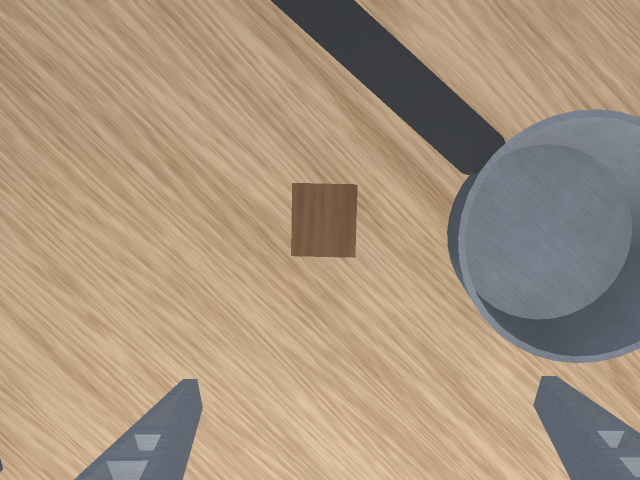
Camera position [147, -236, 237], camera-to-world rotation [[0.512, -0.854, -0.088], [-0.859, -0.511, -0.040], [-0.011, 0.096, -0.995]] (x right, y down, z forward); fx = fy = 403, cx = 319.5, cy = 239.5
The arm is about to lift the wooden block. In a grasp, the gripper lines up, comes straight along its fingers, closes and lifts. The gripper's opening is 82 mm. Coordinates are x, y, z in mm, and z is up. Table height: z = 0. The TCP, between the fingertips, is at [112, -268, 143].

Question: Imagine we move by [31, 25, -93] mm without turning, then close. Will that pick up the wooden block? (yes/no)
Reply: no

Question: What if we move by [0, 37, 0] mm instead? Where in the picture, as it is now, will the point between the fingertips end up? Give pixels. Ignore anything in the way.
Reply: [237, 316]

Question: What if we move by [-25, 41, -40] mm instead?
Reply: [216, 337]

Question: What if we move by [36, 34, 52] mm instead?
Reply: [327, 180]

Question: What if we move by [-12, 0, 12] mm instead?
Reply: [345, 463]

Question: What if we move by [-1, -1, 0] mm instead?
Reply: [370, 397]

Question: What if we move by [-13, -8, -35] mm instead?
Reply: [358, 386]

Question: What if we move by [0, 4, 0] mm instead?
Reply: [355, 385]
